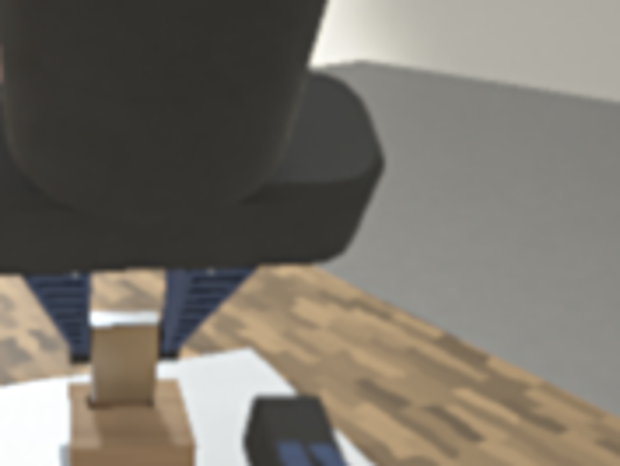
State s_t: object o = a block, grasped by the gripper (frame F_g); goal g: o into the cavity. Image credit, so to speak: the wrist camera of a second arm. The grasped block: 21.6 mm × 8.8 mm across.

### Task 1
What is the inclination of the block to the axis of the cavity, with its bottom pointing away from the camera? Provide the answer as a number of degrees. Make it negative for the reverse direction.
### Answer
-2
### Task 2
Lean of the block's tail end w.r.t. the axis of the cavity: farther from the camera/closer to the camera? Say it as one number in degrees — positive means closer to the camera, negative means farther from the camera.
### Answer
-2
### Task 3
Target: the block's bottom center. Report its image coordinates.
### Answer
(122, 395)
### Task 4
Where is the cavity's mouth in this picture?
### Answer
(120, 400)
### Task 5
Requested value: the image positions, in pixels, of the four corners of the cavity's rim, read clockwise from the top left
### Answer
(85, 394), (152, 392), (155, 408), (87, 409)
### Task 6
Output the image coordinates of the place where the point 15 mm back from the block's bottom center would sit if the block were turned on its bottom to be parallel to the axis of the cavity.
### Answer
(123, 356)
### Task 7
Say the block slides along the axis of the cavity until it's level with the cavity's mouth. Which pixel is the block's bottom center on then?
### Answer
(122, 401)
